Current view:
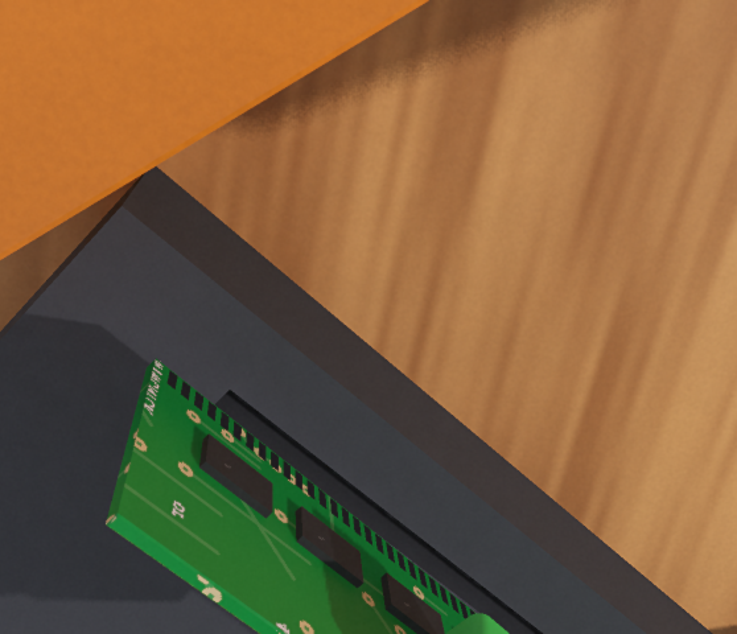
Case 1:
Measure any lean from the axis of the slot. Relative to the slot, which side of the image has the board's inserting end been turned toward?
Left
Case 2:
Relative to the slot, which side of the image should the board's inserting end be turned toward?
Right
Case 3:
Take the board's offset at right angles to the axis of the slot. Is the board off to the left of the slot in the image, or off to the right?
It's off to the left.
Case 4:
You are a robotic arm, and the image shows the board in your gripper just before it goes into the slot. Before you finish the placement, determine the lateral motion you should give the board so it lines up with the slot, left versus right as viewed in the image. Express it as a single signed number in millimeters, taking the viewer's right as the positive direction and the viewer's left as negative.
+7.9 mm
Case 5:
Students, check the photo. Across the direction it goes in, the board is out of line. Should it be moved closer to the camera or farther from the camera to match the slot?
Farther
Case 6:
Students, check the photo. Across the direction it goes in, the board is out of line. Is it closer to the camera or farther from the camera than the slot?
Closer
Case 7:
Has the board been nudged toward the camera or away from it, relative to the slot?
Toward it
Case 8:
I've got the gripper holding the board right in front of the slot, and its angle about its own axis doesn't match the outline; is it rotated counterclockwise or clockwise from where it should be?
It's rotated 2° clockwise from where it should be.
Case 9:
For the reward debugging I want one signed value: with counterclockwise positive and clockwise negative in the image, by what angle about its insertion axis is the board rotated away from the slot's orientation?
-2°
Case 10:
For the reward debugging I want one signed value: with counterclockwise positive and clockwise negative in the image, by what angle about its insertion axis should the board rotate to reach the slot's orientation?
2°
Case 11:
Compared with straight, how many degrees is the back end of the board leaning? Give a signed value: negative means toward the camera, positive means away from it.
-2°
